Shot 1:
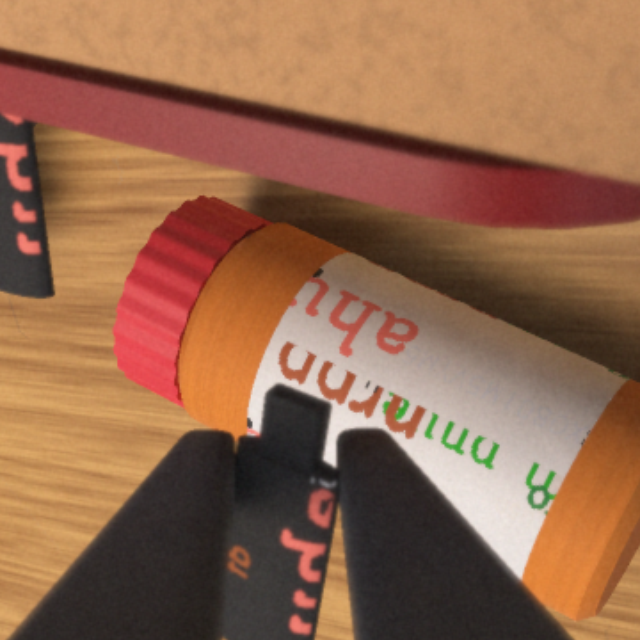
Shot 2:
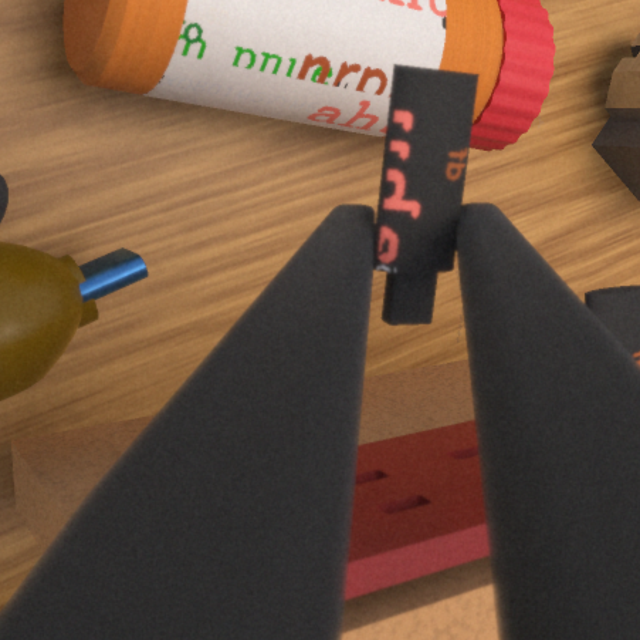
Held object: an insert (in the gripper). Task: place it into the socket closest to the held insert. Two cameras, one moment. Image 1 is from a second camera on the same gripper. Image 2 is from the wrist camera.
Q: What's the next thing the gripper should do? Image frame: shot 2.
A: Tilt the insert's tail end 7 deg left and 2 deg away from the camera, pivoting on its tip. Roll it 2 deg counterclockwise, as seen from its tail end. Move the insert 0.5 mm left and 2.8 mm away from the camera. Then guide it straight in.
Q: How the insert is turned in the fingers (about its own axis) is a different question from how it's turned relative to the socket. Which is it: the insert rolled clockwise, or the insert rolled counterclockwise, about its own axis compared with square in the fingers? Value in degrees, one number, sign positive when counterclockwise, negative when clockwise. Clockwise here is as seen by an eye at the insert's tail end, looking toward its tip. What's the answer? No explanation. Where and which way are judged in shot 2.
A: 30
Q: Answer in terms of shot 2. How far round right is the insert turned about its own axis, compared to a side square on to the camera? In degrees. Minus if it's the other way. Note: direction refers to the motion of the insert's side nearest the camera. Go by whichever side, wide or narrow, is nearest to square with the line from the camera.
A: 31
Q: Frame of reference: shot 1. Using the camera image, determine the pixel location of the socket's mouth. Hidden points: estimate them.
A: (305, 127)
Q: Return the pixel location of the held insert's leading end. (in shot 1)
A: (298, 397)
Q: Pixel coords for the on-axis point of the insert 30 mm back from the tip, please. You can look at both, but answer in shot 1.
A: (263, 635)
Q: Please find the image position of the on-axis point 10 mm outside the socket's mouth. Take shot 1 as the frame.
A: (304, 236)
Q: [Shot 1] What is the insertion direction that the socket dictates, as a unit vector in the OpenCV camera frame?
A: [-0.01, -0.80, -0.59]
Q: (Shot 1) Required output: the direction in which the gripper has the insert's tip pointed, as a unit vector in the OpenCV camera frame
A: [0.12, -0.82, -0.56]
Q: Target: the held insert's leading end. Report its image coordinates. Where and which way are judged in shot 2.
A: (406, 322)
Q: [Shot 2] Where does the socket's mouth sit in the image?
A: (404, 504)
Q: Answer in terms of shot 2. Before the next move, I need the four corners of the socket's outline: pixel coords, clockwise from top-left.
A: (374, 505), (419, 494), (433, 502), (387, 514)
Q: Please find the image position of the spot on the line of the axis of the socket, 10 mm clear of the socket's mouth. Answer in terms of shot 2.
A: (403, 431)
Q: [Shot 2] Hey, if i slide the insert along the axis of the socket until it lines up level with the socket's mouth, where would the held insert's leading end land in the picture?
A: (408, 512)
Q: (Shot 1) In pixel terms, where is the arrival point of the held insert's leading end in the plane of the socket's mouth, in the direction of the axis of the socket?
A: (298, 139)
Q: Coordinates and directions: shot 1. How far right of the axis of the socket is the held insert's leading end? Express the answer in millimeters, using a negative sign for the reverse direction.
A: -0.5
